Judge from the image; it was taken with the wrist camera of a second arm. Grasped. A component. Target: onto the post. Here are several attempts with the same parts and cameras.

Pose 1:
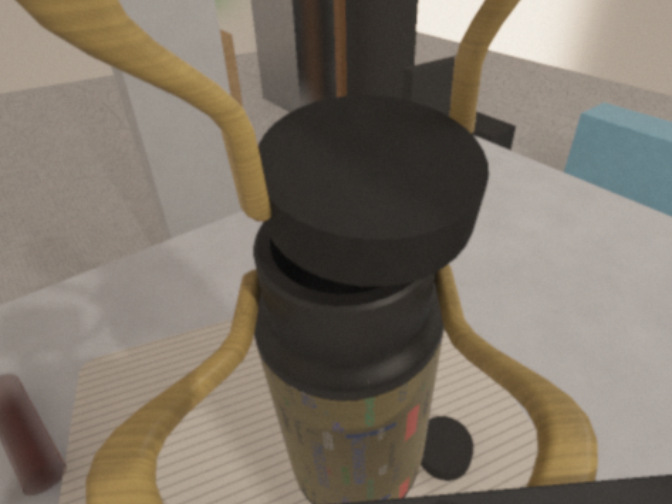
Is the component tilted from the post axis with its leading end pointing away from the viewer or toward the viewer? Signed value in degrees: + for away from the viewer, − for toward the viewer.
4.5
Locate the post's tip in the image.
(346, 234)
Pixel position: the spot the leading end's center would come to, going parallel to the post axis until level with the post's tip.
(370, 228)
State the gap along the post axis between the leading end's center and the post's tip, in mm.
8.3 mm

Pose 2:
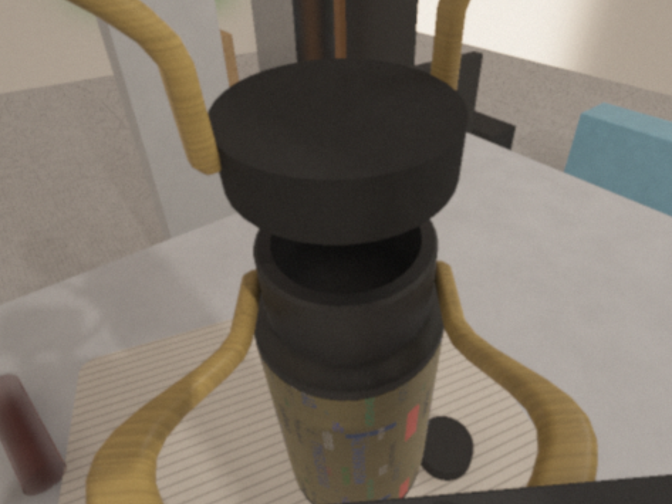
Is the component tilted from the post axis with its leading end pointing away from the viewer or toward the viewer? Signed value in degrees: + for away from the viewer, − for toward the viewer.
0.0
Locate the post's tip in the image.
(346, 234)
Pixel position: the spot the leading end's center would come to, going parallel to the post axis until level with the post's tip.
(346, 234)
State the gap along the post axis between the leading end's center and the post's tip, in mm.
19.7 mm

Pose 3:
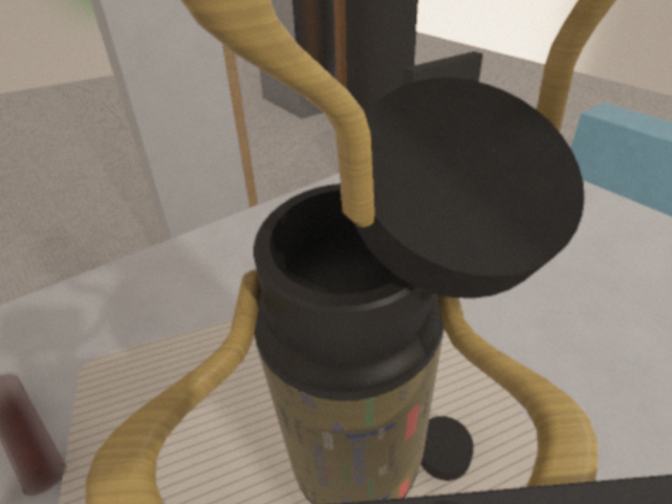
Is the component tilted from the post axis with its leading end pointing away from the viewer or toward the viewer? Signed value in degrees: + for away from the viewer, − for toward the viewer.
20.7
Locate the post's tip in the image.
(346, 234)
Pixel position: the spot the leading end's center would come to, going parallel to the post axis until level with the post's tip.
(448, 227)
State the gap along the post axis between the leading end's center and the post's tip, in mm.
9.1 mm

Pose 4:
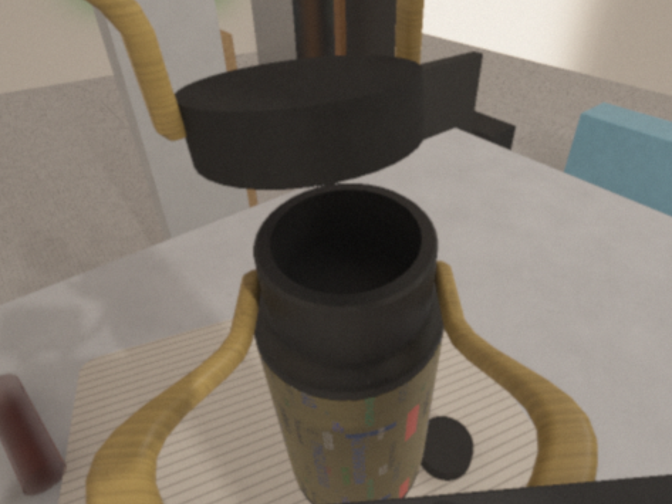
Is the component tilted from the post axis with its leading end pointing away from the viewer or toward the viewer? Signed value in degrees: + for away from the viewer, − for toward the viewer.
-12.0
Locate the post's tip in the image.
(346, 234)
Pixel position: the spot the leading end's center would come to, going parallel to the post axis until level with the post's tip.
(320, 220)
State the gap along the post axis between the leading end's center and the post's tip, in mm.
22.2 mm

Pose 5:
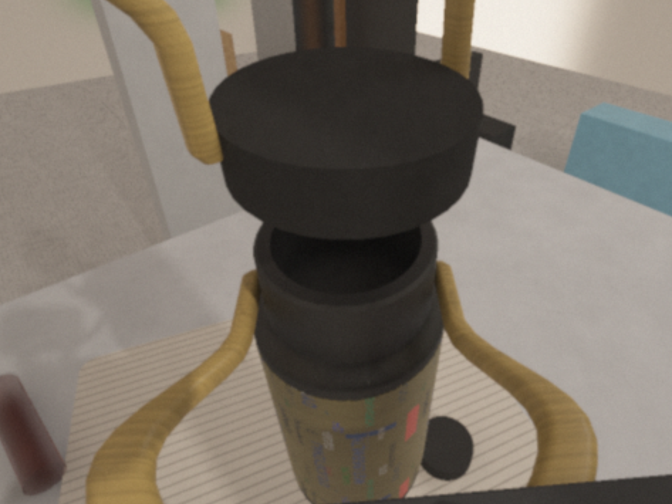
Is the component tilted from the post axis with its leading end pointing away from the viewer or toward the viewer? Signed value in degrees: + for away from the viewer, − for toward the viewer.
0.0
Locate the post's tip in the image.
(346, 234)
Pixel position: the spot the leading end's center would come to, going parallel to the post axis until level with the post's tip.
(353, 242)
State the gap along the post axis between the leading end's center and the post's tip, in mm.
23.2 mm

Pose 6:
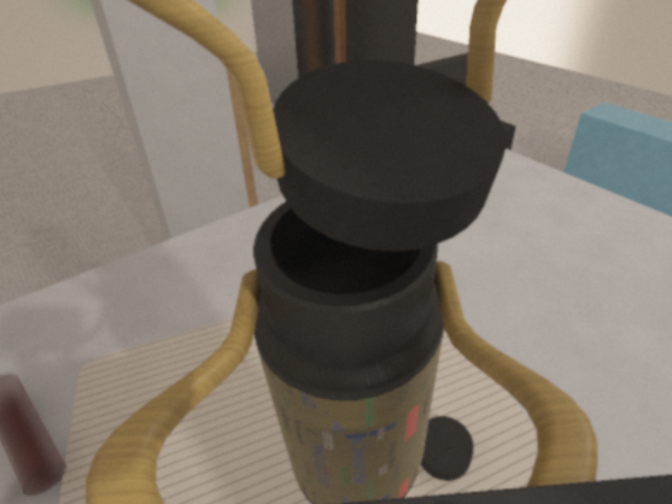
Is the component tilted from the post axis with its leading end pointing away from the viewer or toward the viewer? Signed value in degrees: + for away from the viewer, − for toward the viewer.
7.4
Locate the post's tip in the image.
(346, 234)
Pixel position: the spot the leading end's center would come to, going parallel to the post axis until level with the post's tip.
(383, 216)
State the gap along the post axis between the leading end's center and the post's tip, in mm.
14.5 mm
